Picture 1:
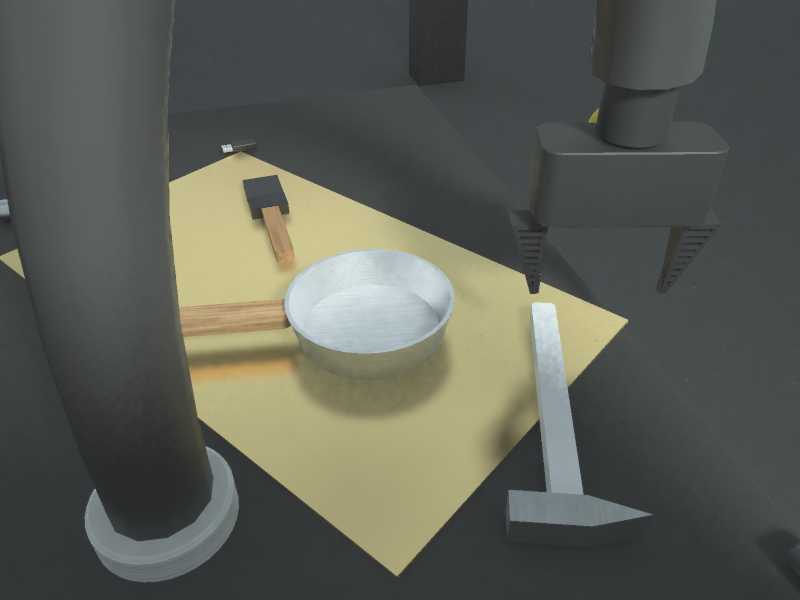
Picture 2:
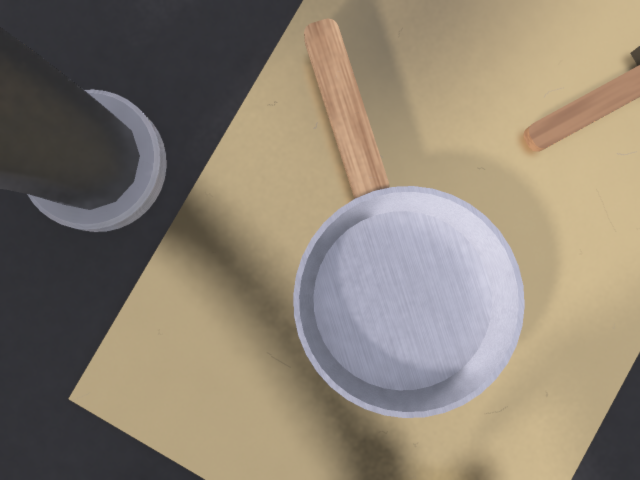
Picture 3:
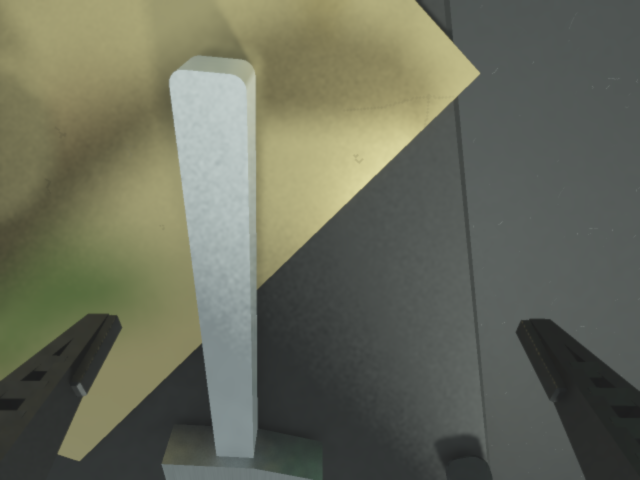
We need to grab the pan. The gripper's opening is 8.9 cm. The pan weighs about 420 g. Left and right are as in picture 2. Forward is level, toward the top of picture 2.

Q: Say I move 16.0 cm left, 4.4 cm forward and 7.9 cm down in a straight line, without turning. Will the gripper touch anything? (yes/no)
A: yes
